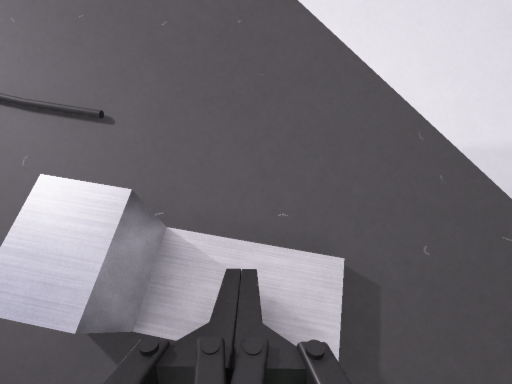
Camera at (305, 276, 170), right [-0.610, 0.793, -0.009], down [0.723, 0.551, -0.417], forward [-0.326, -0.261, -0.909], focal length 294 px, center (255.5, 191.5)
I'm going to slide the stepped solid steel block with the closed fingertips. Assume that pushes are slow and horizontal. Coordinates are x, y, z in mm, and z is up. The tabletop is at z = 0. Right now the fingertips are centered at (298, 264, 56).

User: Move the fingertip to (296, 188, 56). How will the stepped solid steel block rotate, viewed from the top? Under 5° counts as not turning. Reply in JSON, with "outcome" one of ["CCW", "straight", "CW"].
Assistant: {"outcome": "CCW"}

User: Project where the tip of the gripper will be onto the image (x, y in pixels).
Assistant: (111, 175)

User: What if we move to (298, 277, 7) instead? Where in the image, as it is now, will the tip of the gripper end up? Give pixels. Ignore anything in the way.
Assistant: (267, 316)

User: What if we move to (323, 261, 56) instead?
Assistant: (191, 343)

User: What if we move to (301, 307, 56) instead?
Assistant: (341, 379)

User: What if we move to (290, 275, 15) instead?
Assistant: (274, 298)

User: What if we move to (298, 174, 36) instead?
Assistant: (107, 181)
